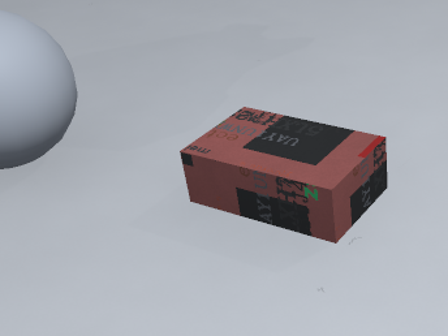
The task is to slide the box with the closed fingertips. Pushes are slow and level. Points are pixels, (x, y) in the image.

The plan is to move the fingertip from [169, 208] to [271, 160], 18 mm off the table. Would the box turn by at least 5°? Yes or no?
No
